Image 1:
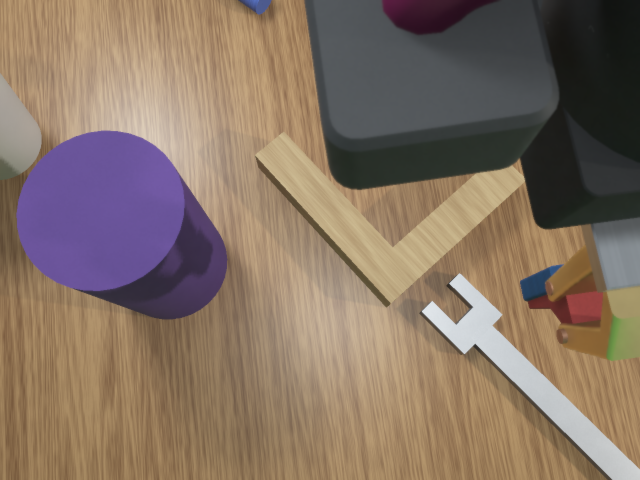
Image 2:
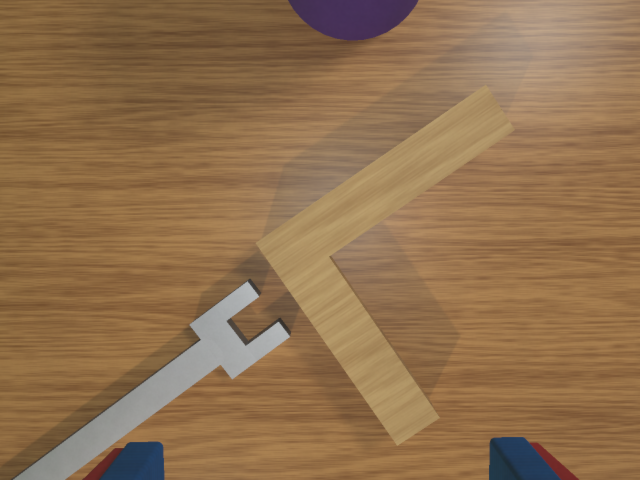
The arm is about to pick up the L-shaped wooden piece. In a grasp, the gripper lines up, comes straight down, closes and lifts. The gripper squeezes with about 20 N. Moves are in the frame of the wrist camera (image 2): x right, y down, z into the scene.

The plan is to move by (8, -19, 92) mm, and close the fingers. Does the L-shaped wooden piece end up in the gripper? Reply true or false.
false

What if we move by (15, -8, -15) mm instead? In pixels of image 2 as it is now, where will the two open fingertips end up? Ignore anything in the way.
(221, 467) and (597, 462)
